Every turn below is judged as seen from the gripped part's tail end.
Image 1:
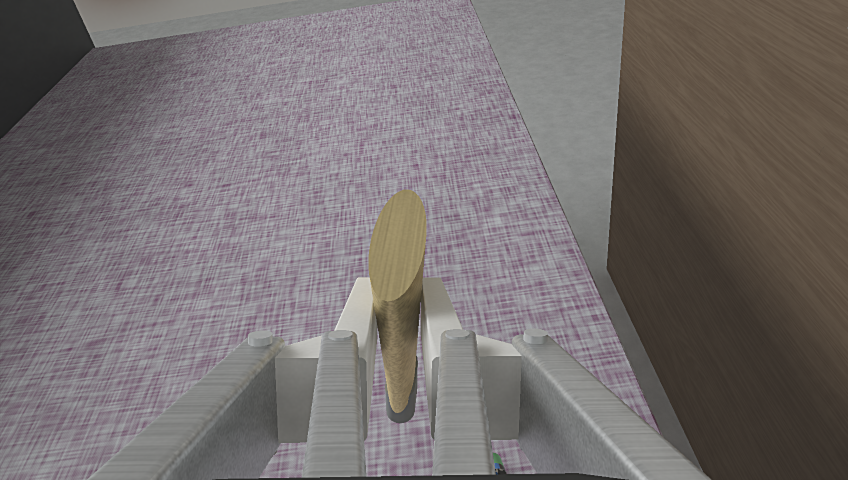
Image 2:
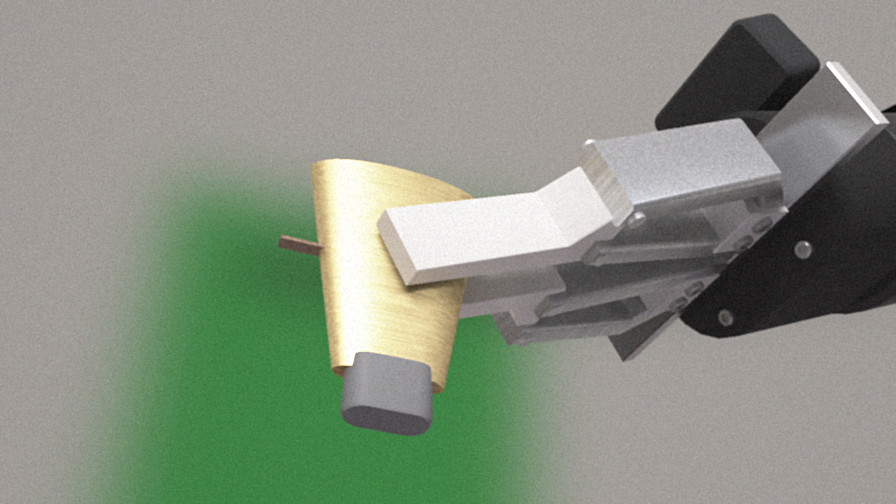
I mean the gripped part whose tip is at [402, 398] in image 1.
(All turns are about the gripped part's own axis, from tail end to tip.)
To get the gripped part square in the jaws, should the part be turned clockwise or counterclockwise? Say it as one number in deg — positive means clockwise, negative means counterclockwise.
-6
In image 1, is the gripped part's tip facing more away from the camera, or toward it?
Away
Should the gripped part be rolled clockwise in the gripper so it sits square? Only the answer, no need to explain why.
No
